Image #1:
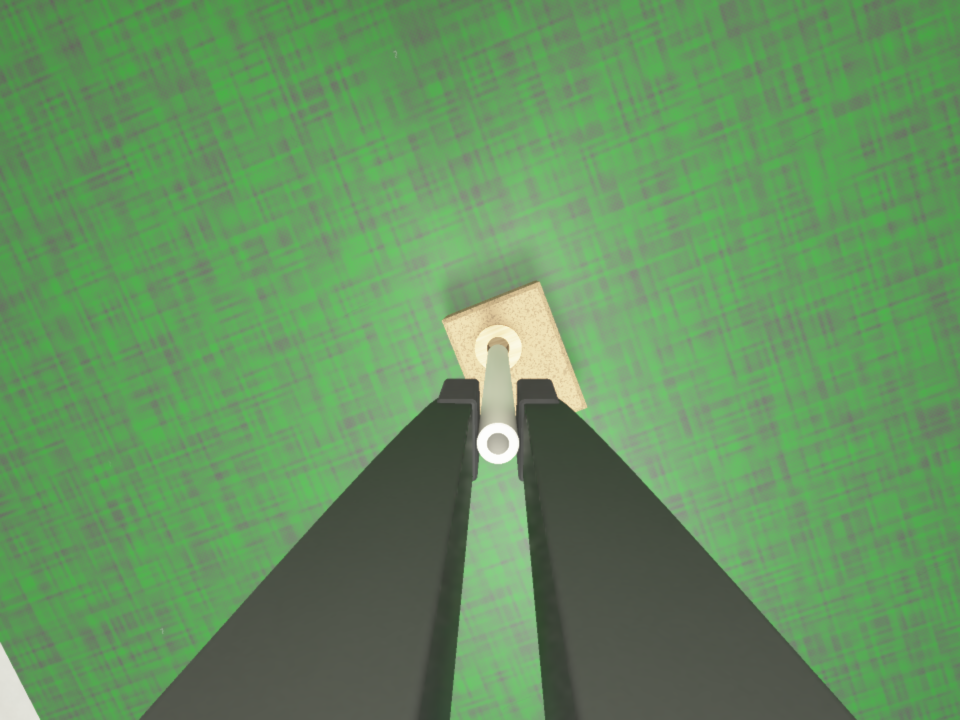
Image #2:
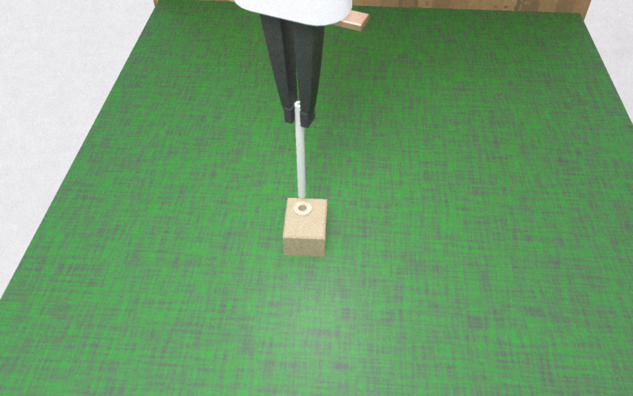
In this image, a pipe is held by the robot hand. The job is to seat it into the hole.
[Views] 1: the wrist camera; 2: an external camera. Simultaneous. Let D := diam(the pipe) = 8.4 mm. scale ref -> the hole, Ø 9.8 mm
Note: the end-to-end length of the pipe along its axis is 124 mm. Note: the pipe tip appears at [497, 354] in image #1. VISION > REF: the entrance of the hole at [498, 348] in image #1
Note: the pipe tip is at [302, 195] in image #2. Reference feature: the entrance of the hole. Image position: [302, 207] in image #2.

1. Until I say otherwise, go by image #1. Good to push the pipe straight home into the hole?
Yes. It's lined up and straight, so slide it straight in.
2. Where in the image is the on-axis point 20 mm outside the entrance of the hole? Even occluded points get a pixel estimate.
[498, 354]
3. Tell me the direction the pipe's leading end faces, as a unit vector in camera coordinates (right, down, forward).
[0.03, -0.15, 0.99]
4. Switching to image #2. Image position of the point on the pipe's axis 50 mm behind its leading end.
[300, 161]
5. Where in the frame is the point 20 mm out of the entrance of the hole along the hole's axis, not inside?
[302, 195]
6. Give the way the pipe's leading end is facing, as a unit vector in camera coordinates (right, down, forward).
[0.00, 0.69, 0.73]
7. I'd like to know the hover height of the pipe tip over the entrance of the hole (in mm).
20.3 mm
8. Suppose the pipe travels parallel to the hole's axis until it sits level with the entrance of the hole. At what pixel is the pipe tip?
[302, 208]
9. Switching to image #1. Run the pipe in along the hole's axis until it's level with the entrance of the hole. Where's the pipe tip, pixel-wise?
[497, 348]
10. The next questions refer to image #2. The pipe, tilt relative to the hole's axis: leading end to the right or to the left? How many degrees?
0 degrees
